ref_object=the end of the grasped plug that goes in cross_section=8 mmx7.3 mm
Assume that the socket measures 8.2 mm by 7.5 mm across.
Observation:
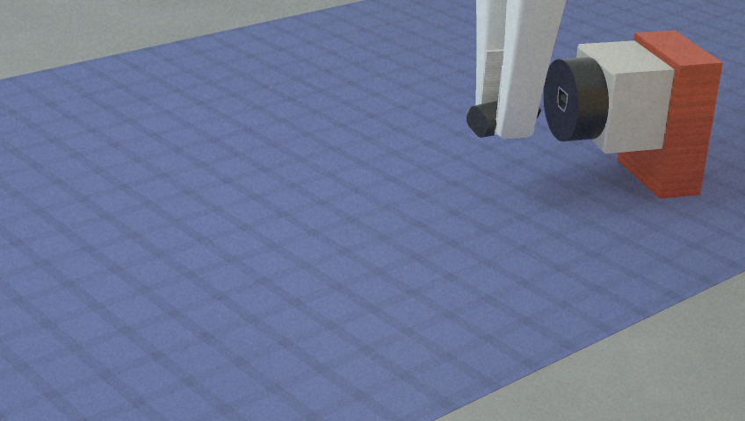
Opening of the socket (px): x=562, y=99
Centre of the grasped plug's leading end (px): x=533, y=110
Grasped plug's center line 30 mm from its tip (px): x=481, y=120
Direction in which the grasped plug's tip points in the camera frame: [0.79, -0.19, 0.58]
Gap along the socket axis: 13.2 mm
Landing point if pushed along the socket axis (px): x=561, y=108
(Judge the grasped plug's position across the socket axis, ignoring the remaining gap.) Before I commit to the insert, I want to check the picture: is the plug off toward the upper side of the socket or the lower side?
It's off toward the lower side in the picture.
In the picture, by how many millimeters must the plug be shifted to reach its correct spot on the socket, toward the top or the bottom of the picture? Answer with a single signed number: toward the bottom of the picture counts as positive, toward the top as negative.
-3.6 mm
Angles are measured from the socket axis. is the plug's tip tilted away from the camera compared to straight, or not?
yes
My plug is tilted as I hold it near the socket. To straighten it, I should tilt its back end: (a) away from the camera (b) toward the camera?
a
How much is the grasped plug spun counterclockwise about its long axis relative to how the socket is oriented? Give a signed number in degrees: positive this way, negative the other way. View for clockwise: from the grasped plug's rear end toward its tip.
-20.6
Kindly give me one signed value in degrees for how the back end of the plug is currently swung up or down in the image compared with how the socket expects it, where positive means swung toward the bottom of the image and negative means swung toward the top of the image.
+5.3°
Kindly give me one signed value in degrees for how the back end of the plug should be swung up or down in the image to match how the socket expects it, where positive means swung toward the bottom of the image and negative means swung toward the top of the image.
-5.3°
